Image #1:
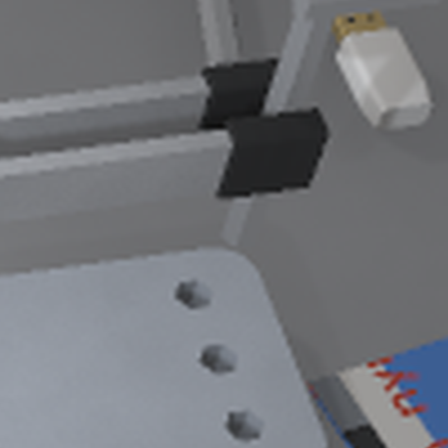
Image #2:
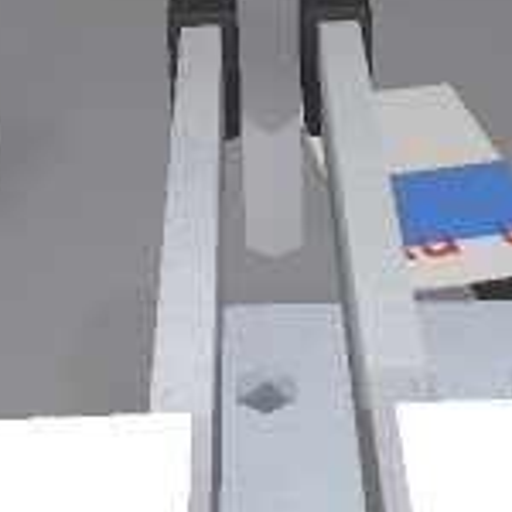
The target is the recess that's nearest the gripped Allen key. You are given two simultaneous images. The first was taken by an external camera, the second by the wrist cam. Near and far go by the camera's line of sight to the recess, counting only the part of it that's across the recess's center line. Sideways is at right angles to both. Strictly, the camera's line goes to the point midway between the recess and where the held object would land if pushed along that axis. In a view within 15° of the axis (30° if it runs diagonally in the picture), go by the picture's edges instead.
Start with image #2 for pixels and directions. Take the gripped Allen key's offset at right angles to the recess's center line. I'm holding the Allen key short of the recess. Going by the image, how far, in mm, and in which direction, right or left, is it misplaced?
1 mm, right

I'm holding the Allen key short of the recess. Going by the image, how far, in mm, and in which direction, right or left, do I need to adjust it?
1 mm, left

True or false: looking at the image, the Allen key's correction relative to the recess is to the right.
False

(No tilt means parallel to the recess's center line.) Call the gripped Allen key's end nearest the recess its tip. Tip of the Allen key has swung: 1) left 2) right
2

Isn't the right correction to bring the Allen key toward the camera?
Yes
